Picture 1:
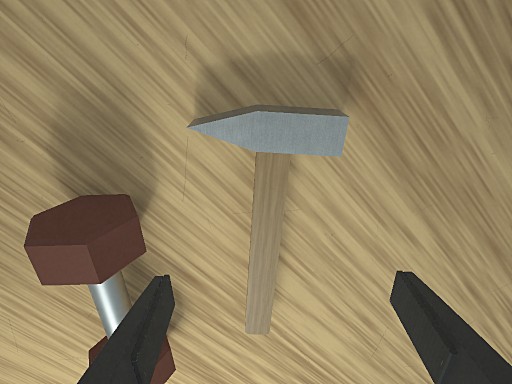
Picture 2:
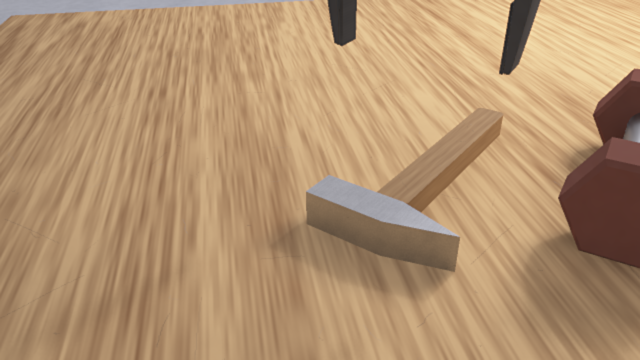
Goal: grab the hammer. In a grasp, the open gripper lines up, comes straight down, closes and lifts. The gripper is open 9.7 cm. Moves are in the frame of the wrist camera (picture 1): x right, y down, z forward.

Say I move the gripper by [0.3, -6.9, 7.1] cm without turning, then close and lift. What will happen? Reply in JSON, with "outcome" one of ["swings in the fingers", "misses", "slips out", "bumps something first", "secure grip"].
{"outcome": "secure grip"}
